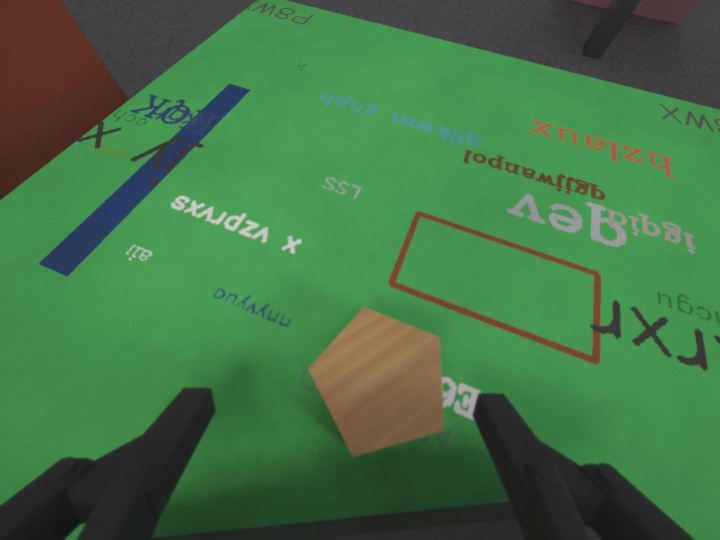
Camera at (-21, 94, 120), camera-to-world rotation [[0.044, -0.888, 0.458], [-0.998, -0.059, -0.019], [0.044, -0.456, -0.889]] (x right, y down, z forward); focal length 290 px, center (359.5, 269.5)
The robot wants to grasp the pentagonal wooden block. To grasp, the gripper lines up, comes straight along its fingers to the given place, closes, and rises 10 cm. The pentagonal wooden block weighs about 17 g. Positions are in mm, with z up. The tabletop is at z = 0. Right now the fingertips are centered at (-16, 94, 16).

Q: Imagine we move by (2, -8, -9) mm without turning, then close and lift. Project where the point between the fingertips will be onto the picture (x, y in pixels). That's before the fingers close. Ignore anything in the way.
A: (368, 399)

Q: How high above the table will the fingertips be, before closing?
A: 8 mm

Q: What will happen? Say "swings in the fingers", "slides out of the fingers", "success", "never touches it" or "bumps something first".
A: success
